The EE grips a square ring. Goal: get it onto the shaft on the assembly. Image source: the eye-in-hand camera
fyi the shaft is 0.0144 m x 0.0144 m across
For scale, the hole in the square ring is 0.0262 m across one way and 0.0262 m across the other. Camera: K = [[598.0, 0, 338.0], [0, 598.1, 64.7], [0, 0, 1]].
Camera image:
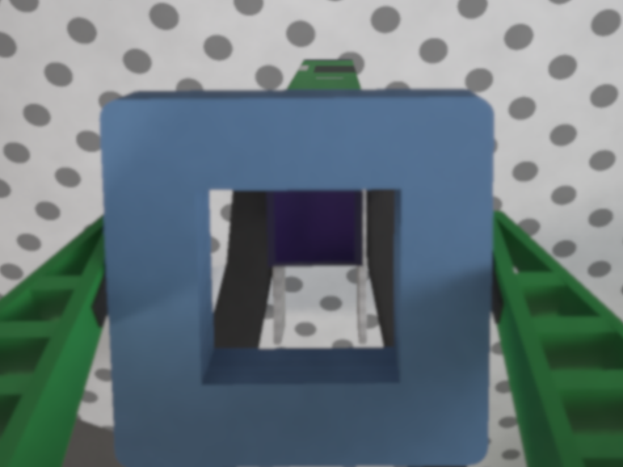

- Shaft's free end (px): [314, 223]
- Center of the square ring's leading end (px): [303, 260]
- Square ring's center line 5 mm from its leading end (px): [301, 276]
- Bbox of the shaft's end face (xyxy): [273, 183, 355, 262]
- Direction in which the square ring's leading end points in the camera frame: [-0.01, -0.10, 1.00]
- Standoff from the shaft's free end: 3.4 mm
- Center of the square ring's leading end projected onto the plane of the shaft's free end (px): [304, 251]
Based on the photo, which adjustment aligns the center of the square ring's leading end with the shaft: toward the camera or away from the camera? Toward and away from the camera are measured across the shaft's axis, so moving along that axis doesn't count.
Toward
